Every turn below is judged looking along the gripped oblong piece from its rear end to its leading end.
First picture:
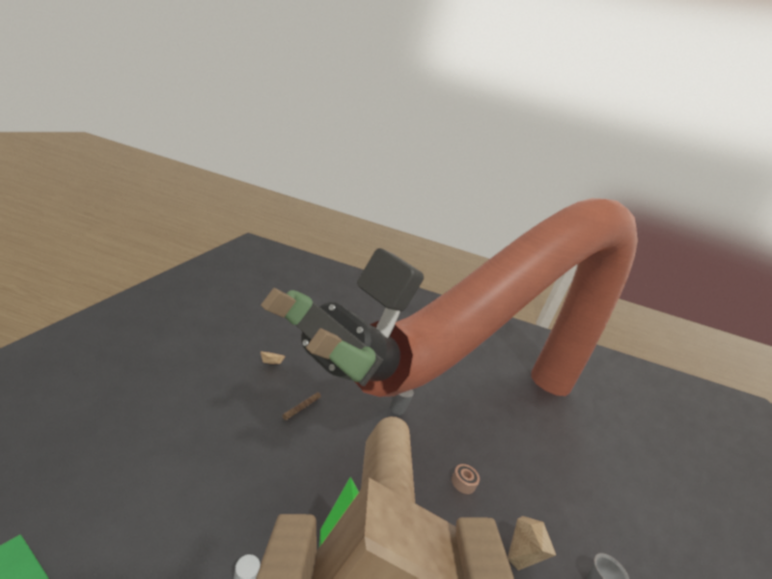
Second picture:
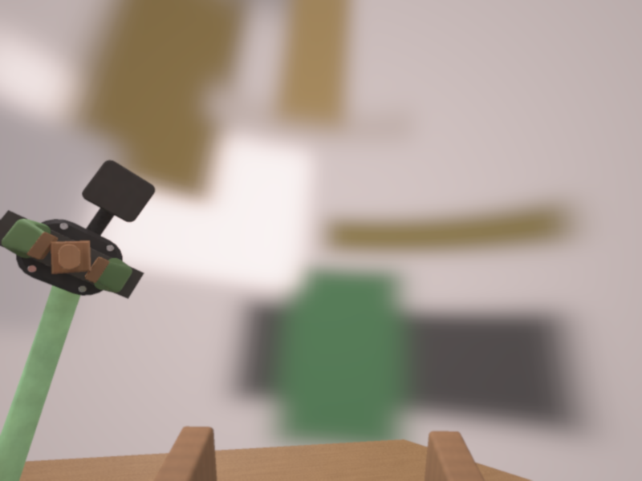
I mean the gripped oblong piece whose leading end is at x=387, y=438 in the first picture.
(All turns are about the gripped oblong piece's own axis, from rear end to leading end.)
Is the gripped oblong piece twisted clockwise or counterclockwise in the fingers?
Clockwise
